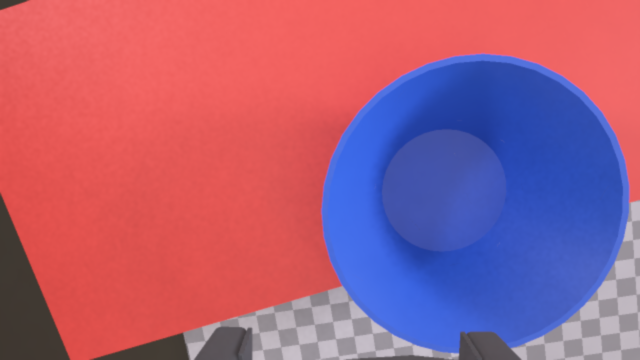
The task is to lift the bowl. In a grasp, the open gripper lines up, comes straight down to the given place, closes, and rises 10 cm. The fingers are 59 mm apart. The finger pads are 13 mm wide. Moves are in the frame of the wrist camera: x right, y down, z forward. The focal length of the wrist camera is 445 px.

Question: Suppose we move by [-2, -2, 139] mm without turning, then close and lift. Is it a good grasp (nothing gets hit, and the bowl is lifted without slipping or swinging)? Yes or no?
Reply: No
